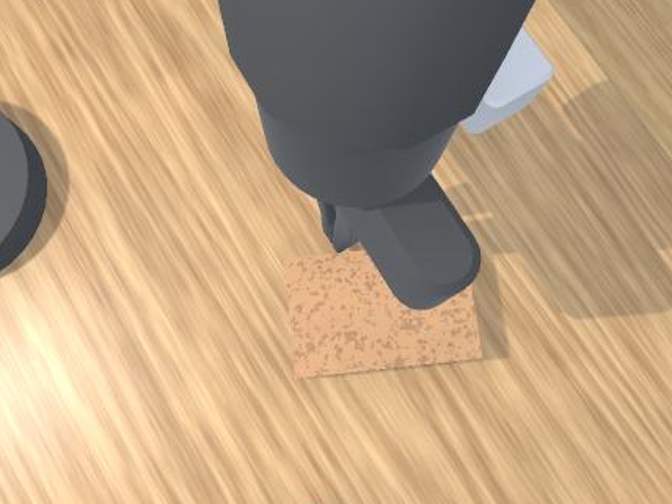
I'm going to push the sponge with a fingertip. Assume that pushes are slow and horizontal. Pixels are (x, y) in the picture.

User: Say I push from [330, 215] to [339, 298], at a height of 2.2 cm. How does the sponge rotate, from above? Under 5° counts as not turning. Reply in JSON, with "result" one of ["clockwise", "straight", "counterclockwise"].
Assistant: {"result": "counterclockwise"}

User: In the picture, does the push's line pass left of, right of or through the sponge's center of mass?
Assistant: Left of it

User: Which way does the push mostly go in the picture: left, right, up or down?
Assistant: down
